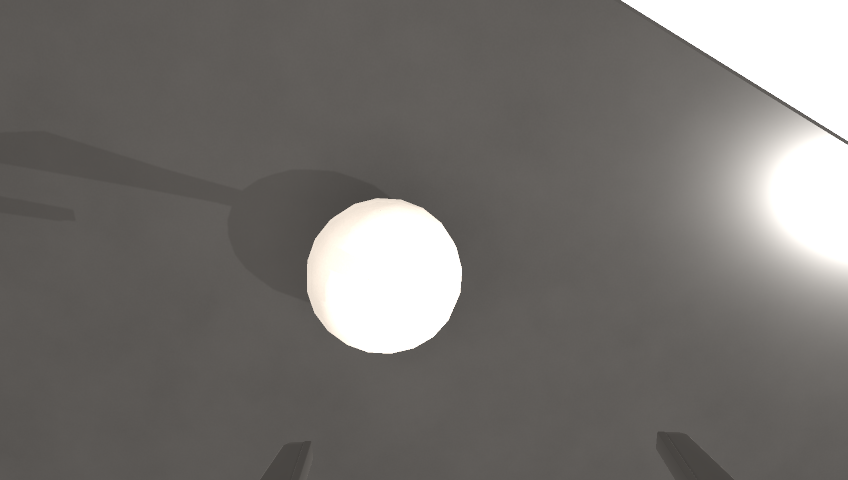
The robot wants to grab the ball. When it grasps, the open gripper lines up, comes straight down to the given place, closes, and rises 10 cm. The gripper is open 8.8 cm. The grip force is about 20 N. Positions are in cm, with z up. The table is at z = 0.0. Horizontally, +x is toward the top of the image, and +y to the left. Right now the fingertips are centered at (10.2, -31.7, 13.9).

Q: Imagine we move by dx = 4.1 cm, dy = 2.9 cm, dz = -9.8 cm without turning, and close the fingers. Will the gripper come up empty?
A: Yes

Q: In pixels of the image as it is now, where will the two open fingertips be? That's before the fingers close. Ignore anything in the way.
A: (284, 209) and (500, 202)
